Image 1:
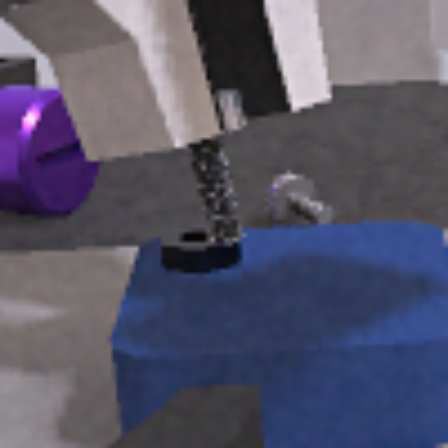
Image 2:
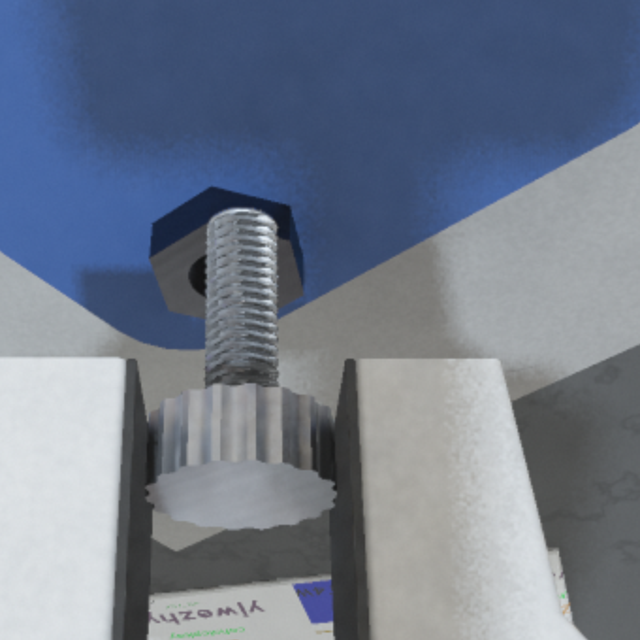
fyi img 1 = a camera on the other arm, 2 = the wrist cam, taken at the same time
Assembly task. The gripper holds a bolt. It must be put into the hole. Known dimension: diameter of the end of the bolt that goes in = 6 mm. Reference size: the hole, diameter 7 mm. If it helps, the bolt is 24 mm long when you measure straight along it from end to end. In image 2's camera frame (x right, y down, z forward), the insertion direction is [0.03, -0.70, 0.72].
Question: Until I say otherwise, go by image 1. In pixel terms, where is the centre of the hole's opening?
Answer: (200, 236)

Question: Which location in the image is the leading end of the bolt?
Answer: (227, 241)

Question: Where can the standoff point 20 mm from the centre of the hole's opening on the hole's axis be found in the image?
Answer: (190, 117)

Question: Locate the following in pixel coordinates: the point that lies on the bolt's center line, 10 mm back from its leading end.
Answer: (213, 181)

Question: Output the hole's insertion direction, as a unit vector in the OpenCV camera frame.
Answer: [0.02, 0.93, 0.36]

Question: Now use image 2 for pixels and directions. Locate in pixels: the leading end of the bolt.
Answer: (241, 224)

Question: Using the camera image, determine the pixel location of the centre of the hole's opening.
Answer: (227, 277)

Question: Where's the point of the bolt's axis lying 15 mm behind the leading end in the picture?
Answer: (241, 389)

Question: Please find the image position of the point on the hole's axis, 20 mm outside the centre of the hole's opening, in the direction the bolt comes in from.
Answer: (220, 473)

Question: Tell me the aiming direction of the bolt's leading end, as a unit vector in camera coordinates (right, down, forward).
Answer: [0.01, -0.82, 0.57]

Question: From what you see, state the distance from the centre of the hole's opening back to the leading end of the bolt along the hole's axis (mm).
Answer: 1

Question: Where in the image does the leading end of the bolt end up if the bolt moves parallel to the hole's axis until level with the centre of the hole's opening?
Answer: (242, 219)

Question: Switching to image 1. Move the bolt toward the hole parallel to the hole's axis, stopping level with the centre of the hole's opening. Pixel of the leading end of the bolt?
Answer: (227, 245)

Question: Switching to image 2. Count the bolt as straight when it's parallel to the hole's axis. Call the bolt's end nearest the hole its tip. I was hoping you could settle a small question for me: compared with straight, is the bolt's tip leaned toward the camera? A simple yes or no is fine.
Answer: Yes

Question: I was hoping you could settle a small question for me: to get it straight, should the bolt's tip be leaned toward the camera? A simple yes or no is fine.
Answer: No

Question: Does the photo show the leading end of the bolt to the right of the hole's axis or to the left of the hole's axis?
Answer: right

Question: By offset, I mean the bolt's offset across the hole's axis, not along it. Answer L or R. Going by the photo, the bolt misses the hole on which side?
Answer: R

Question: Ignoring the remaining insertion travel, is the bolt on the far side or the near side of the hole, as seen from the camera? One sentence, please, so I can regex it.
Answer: It is on the near side.

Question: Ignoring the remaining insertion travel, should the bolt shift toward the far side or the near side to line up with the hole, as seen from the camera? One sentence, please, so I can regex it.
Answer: It should shift toward the far side.

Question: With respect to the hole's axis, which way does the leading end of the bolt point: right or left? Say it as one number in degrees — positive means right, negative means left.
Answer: -1

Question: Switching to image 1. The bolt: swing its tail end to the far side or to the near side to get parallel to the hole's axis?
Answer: near side

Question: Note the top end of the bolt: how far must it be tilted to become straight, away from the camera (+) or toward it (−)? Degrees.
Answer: -7°
